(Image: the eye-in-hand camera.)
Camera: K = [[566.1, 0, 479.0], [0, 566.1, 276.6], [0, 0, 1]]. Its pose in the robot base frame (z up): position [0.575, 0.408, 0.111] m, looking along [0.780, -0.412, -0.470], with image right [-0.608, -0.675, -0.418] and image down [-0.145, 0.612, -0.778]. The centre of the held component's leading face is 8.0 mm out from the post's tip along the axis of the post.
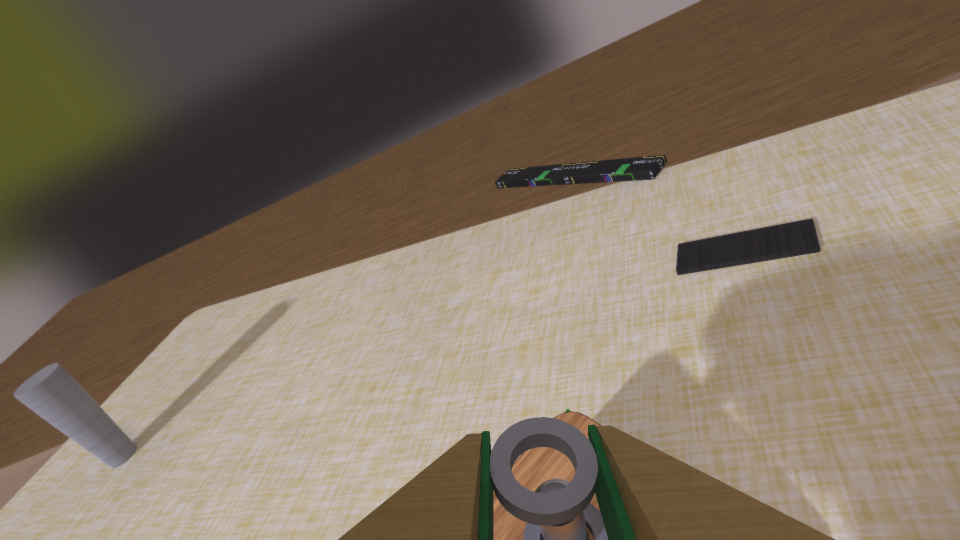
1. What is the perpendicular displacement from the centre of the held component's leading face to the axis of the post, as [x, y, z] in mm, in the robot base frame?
[-1.3, -0.1, -0.4]
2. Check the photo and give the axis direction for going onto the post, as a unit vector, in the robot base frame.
[0.31, 0.00, -0.95]
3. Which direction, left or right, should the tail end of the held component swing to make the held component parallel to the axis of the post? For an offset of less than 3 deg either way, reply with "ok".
left
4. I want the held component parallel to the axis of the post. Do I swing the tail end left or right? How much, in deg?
left, 8 deg
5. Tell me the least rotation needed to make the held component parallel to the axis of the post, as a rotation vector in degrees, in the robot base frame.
[-8, 2, -3]
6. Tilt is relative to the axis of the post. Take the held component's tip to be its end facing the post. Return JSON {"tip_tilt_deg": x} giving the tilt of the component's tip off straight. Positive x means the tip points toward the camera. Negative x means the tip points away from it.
{"tip_tilt_deg": 3}
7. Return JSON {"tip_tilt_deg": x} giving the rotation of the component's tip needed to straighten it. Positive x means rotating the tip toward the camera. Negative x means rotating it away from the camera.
{"tip_tilt_deg": -3}
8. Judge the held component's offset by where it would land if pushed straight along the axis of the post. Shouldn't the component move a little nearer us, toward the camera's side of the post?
Yes
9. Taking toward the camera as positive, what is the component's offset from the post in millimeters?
-1 mm
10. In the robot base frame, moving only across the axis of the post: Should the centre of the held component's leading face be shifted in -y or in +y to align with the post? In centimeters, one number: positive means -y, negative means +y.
0.0
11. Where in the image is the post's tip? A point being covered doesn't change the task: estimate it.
(555, 498)
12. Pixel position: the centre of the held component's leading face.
(543, 475)
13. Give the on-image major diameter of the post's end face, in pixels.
34 px
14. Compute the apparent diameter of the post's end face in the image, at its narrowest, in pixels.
33 px
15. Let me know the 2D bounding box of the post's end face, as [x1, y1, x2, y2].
[538, 482, 572, 515]
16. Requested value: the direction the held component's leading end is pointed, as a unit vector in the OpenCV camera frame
[0.08, 0.76, 0.64]
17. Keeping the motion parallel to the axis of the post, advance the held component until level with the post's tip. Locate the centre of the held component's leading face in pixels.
(549, 494)
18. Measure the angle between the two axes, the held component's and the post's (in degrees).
9 deg
